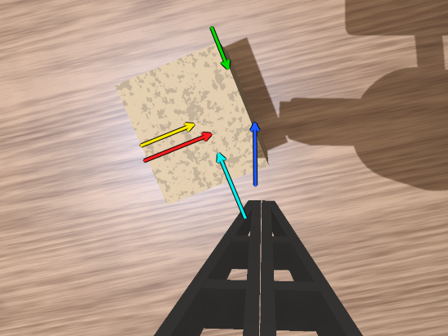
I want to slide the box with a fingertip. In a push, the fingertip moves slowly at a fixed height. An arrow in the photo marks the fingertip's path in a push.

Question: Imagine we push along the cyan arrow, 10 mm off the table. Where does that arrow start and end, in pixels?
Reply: From [245, 217] to [218, 154]

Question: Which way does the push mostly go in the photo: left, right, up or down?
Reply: up

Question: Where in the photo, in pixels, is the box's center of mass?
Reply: [200, 122]

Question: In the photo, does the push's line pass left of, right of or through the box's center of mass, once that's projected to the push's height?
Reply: Through it

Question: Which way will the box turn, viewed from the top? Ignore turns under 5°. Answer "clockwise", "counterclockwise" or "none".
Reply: none
